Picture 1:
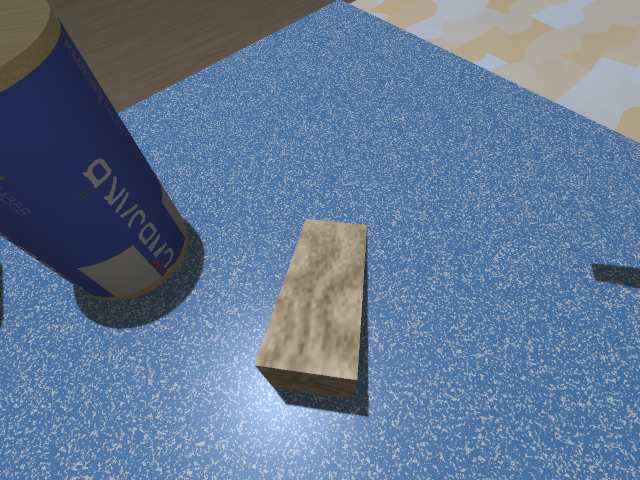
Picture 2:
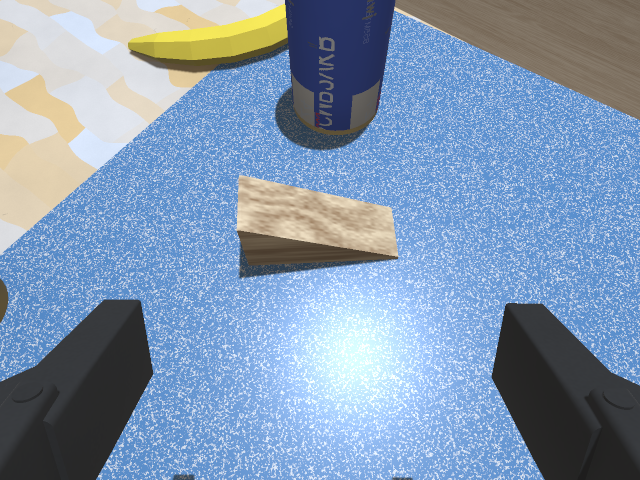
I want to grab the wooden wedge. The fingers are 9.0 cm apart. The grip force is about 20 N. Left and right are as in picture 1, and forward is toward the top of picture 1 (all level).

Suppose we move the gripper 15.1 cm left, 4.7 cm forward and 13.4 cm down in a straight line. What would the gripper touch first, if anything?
The wooden wedge
